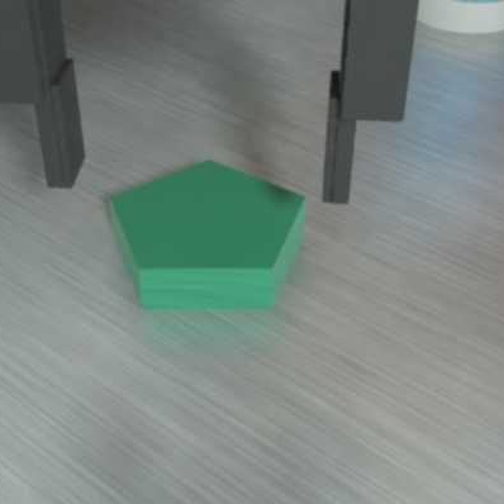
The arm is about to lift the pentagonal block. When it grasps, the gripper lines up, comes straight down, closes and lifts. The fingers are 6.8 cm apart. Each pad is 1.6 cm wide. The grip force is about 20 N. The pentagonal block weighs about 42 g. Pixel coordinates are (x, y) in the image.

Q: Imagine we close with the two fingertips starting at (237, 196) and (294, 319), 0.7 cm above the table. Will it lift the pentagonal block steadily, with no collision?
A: No
